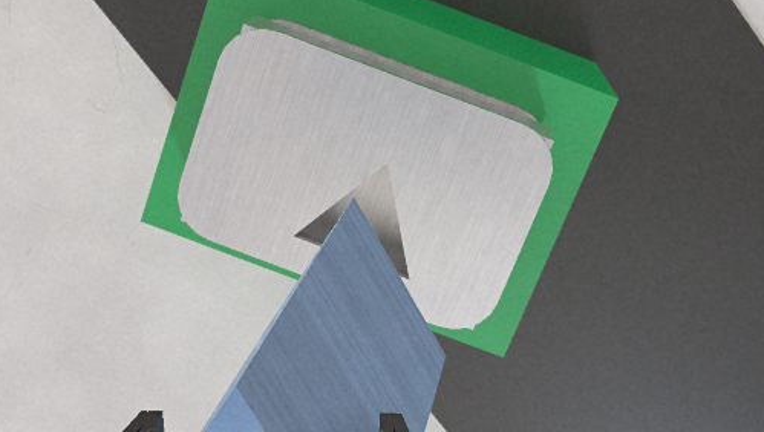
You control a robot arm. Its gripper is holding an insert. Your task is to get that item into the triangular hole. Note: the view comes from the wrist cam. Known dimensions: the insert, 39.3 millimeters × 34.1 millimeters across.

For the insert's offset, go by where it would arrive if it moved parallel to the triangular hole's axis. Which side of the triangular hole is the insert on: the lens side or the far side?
the lens side
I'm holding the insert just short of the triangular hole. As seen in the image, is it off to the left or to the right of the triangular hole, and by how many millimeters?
To the right, 3.3 mm
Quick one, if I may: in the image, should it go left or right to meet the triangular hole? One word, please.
left
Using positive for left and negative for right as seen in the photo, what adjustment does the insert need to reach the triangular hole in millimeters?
+3.3 mm
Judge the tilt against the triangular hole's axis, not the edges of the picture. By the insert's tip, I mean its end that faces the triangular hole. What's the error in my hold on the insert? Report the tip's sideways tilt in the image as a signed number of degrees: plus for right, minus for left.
5.6°
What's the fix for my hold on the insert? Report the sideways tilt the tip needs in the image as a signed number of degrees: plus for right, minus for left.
-5.6°
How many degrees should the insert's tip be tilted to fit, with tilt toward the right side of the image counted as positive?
-5.6°
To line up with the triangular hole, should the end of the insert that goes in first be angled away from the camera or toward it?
away
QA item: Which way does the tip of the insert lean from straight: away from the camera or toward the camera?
The tip leans 7.4° toward the camera.
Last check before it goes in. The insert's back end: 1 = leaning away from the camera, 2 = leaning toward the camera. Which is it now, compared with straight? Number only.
1
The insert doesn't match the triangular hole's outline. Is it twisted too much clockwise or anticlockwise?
anticlockwise
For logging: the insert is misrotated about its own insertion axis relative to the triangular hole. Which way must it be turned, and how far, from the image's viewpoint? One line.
clockwise 18.1 degrees
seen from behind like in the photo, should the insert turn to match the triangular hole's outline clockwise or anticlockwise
clockwise
